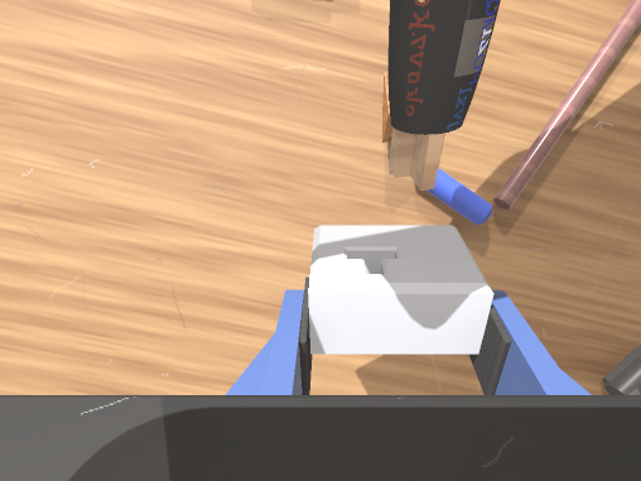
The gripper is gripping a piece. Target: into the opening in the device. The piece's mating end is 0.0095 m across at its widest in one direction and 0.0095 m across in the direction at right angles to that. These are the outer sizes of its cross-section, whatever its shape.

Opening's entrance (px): (373, 259)
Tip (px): (418, 178)
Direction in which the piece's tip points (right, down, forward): [0.00, 0.70, 0.71]
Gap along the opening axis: 13.1 mm
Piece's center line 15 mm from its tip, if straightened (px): (427, 97)
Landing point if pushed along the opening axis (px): (411, 237)

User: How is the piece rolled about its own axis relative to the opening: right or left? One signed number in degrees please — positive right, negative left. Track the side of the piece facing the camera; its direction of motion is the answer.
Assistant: 13

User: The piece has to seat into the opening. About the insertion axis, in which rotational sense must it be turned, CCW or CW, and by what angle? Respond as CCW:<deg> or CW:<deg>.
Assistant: CW:13

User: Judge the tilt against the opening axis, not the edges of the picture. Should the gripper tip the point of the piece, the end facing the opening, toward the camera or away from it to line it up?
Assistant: Toward the camera

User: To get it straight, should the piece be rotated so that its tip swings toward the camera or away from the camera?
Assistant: Toward the camera

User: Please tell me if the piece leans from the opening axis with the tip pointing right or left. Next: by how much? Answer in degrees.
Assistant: 1° left

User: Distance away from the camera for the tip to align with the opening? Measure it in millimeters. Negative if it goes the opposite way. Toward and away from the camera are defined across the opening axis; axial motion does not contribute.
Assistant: -11.5

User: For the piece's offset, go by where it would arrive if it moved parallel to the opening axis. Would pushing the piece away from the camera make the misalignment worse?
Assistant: Yes
